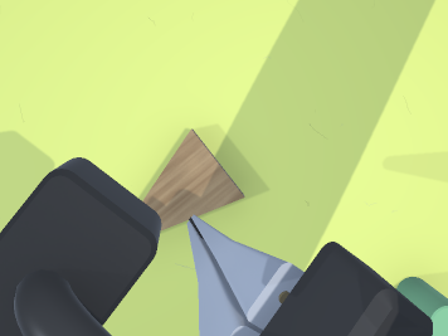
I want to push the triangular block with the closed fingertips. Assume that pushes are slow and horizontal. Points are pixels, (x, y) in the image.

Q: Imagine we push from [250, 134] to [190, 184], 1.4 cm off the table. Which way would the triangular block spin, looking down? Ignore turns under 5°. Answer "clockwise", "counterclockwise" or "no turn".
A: no turn
